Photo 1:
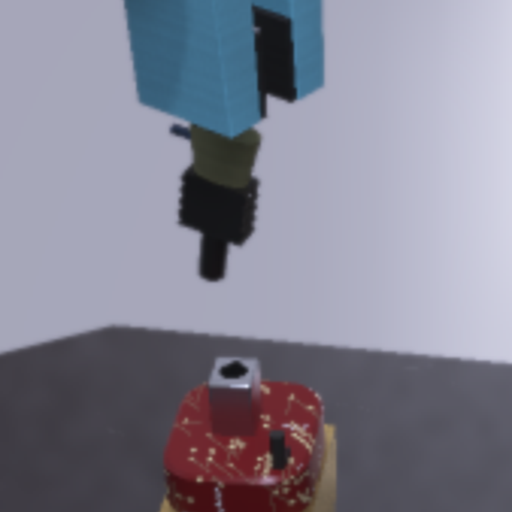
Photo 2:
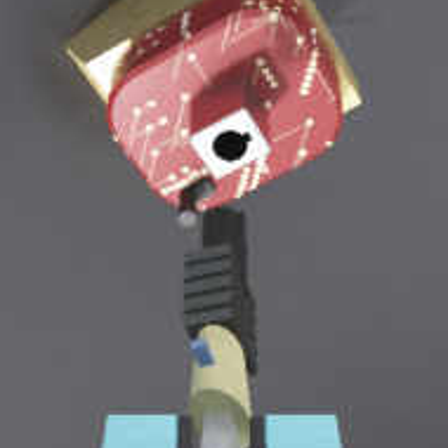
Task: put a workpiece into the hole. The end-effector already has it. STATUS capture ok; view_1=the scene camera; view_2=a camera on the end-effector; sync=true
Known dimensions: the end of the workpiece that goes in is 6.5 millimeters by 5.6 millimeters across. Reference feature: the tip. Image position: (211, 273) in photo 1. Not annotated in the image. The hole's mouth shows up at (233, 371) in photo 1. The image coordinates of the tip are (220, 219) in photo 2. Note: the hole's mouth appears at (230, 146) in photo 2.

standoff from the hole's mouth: 23.8 mm
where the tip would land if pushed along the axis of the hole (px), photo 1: (220, 370)

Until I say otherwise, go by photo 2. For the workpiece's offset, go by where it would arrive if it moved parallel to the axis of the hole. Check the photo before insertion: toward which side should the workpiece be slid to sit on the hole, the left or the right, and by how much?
The right, 1.5 mm
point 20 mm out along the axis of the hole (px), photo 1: (226, 289)

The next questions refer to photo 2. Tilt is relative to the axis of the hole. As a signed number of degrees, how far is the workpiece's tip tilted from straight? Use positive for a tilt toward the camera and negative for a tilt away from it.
+11°

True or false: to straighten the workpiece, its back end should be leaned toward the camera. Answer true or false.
true
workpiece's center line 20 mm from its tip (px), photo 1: (219, 194)

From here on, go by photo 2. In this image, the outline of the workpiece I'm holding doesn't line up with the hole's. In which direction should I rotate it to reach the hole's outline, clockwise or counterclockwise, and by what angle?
Counterclockwise, 15°.
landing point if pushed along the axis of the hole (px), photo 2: (220, 134)
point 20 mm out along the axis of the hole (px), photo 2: (230, 216)

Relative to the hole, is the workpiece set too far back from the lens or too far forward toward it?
Too far forward toward the lens, 2.1 mm.

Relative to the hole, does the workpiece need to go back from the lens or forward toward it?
Back from the lens, 2.1 mm.

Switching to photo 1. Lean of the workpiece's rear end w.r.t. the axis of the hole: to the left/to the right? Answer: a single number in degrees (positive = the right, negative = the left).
8

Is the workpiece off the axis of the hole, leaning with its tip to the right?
no
